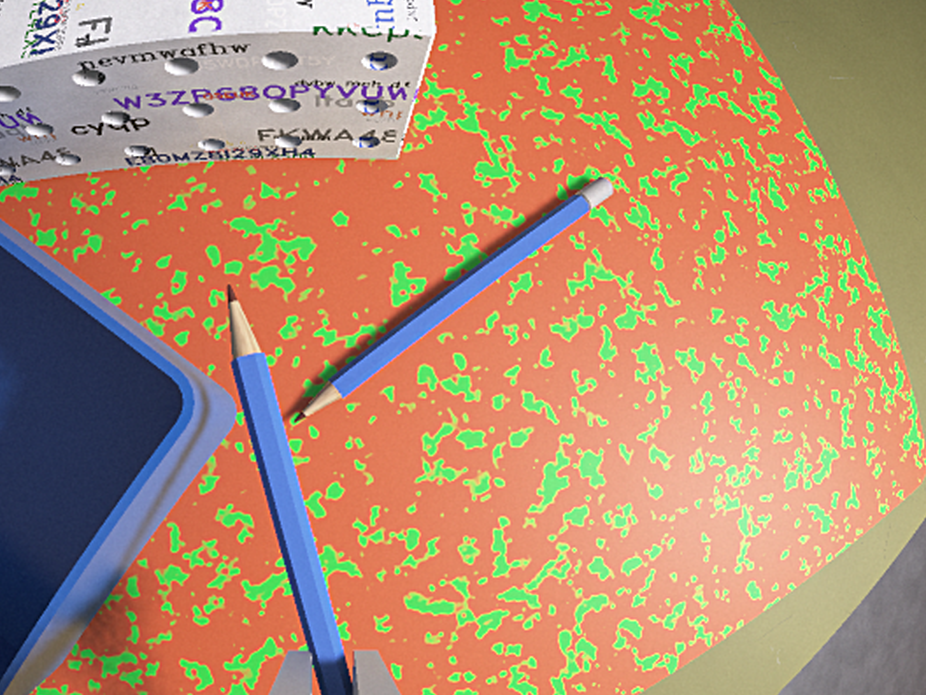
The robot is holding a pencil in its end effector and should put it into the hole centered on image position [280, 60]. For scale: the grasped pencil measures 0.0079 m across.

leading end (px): [228, 284]
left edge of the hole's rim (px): [262, 60]
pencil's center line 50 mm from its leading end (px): [284, 499]
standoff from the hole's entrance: 62.4 mm
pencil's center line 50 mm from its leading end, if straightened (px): [228, 506]
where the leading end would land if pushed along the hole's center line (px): [236, 53]
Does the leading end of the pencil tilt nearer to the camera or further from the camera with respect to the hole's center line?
further
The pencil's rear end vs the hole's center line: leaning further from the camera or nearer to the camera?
nearer
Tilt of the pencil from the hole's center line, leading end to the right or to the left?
left
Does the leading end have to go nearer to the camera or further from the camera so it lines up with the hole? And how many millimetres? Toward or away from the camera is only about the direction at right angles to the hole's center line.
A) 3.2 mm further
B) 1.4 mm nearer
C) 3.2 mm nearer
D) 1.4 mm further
A
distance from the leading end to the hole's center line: 11.3 mm
